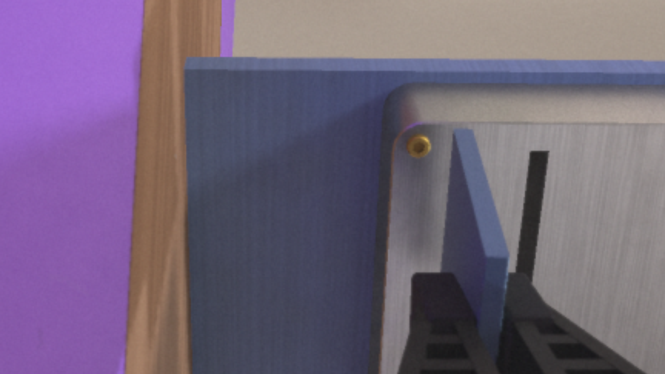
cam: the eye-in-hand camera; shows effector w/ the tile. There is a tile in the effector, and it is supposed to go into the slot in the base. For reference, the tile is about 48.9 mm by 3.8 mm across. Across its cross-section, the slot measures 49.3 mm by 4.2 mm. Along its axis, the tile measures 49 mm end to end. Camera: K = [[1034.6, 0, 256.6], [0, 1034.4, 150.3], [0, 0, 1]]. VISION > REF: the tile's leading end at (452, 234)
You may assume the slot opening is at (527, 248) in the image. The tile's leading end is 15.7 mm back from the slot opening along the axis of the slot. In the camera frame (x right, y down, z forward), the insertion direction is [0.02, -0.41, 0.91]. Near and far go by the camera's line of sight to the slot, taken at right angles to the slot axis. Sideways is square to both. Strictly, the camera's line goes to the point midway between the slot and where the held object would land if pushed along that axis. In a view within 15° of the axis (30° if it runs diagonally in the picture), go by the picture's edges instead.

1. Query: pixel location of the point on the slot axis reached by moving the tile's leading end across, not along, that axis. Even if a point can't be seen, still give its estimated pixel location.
(543, 285)
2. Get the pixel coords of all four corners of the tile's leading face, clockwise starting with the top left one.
(453, 128), (472, 128), (452, 330), (435, 329)
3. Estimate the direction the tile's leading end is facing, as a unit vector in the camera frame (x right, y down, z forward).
[0.07, -0.43, 0.90]
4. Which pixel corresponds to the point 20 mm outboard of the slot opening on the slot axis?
(547, 295)
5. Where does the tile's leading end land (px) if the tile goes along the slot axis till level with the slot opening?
(442, 200)
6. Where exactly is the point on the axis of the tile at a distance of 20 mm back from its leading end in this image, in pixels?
(463, 286)
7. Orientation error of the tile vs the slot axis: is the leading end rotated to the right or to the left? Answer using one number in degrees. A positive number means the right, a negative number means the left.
3
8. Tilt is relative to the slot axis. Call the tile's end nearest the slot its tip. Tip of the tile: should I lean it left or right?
Left.
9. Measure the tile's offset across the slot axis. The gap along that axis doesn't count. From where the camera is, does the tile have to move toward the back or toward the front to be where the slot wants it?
back
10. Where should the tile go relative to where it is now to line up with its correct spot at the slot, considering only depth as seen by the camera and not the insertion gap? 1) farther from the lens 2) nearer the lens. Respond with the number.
1
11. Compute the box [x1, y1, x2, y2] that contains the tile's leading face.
[435, 128, 472, 330]
